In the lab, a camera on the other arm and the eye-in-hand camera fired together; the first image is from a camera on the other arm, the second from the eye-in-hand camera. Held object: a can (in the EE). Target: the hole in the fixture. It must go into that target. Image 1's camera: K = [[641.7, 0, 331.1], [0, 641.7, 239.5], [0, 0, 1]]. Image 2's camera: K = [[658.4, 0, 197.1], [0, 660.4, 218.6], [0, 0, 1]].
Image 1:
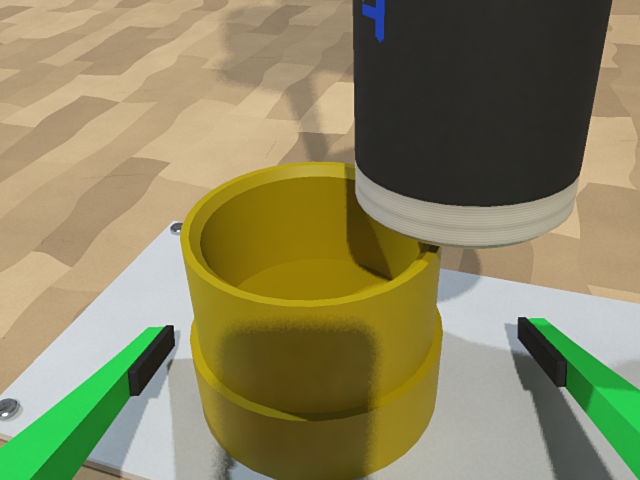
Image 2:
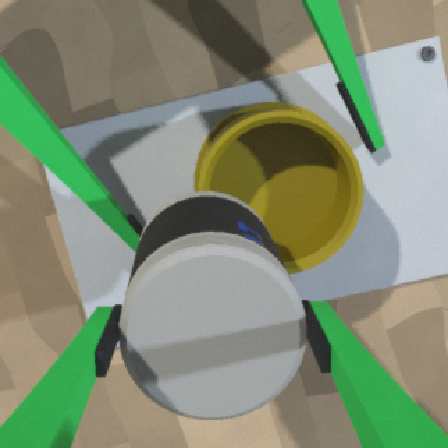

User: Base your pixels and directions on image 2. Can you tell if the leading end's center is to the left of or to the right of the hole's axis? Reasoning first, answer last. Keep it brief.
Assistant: Leading end at [205, 256], hole at [280, 194]
Gap along the axis ≈ 2.9 mm
Pushed straight in, it lands at [205, 254]
Its miss has a component of 74.5 px to the left
Scale that way ≈ 3.04 px/mm
Offset = 74.5 / 3.04 = 24.5 mm
Answer: left
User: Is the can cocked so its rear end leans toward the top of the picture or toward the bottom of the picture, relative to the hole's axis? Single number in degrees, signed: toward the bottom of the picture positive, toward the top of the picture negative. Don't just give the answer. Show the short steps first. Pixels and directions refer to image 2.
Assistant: Leading end at [205, 256]
50 mm back along its center line: [210, 313]
If it were straight, that would be at [202, 305]
The difference has a component of 8.2 px toward the bottom of the picture
At about 3.76 px/mm, that's 8.2 / 3.76 = 2.2 mm
Its rear end leans asin(2.2 / 50) = 3° that way, so its leading end points toward the top of the picture
Answer: 3
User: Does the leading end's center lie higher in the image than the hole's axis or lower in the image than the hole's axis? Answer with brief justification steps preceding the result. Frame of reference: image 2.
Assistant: Leading end at [205, 256], hole at [280, 194]
Gap along the axis ≈ 2.9 mm
Pushed straight in, it lands at [205, 254]
Its miss has a component of 59.5 px toward the bottom of the picture
Scale that way ≈ 2.98 px/mm
Offset = 59.5 / 2.98 = 20.0 mm
Answer: lower
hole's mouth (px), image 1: [311, 222]
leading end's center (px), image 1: [461, 198]
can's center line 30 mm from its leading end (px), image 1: [473, 54]
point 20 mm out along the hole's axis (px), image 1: [307, 133]
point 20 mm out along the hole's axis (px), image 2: [287, 205]
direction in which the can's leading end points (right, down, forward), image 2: [-0.02, -0.24, 0.97]
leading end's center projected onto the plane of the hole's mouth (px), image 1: [460, 209]
